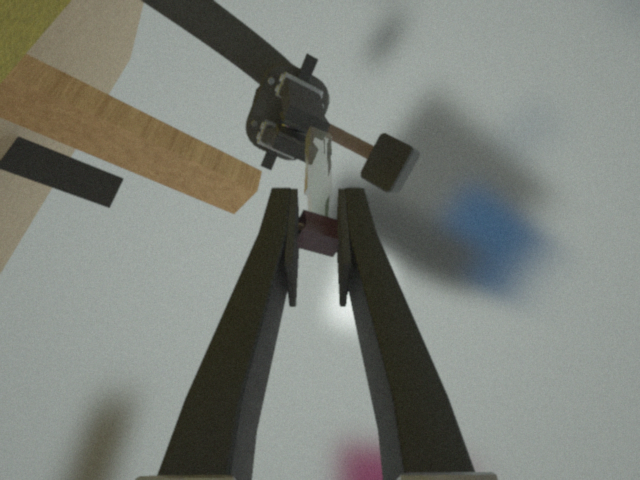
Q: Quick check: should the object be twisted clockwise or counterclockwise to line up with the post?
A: clockwise
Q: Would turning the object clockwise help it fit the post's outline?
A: Yes.
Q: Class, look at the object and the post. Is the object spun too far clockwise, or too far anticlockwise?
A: anticlockwise
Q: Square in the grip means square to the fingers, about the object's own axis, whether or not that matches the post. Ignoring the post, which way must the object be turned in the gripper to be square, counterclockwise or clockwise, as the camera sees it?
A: It must be turned counterclockwise in the gripper.
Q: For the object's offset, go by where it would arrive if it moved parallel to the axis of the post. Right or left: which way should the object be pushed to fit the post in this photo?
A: It should be pushed to the left.
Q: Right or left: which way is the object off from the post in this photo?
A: It's off to the right.
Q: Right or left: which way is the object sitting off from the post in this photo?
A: right
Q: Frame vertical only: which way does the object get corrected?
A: Toward the top
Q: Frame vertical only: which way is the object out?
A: Toward the bottom
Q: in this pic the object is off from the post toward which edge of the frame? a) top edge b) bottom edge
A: b
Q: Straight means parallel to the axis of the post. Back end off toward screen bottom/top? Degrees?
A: Toward screen bottom, 28.0°
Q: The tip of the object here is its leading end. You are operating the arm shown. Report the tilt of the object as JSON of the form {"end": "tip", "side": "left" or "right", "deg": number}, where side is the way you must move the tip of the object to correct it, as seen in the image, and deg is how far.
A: {"end": "tip", "side": "left", "deg": 10.2}
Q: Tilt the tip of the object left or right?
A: Left
